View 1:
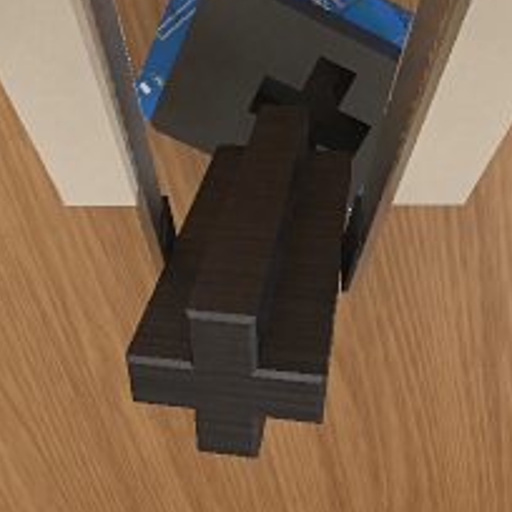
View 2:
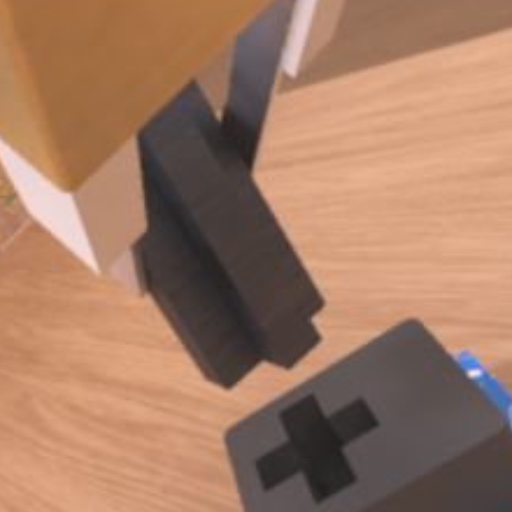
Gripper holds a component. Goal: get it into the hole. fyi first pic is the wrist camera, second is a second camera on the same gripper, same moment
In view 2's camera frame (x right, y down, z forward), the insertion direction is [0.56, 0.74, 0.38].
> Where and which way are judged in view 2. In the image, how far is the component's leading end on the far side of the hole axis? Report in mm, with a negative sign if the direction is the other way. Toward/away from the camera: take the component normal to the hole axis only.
6

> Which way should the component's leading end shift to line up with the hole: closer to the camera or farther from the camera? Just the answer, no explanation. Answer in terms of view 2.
closer

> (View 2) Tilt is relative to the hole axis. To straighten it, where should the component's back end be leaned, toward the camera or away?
It should be leaned toward the camera.

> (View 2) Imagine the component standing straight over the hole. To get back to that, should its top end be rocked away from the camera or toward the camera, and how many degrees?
Toward the camera, 9 degrees.

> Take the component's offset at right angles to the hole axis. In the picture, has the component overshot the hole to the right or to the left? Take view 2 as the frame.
It has overshot to the right.

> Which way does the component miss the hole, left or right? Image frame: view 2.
right

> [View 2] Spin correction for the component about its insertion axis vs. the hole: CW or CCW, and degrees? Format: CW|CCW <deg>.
CW 26
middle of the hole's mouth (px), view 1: (309, 118)
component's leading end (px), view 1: (284, 166)
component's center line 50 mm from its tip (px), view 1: (258, 264)
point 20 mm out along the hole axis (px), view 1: (311, 138)
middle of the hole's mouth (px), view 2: (314, 443)
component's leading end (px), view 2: (267, 344)
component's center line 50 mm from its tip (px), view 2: (179, 202)
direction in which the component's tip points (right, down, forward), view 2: [0.52, 0.82, 0.23]
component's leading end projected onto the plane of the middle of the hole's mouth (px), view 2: (323, 419)
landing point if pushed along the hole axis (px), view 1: (285, 128)
